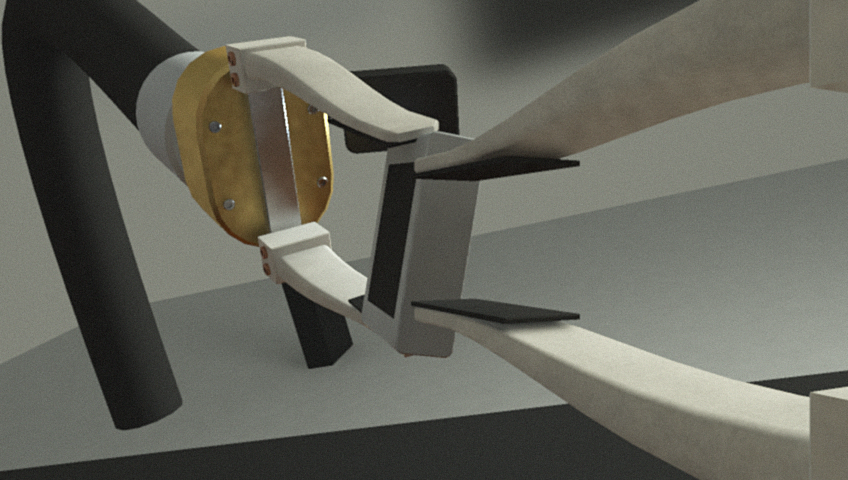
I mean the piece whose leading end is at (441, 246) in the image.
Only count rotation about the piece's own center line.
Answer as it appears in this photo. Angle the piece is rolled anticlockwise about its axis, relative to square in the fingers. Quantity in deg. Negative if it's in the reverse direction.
-19
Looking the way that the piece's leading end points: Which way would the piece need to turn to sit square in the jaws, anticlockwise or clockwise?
clockwise
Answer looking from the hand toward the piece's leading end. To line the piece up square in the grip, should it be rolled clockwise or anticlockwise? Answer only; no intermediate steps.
clockwise
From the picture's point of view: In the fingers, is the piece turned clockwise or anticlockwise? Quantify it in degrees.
19 degrees clockwise
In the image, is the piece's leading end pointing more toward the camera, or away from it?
toward
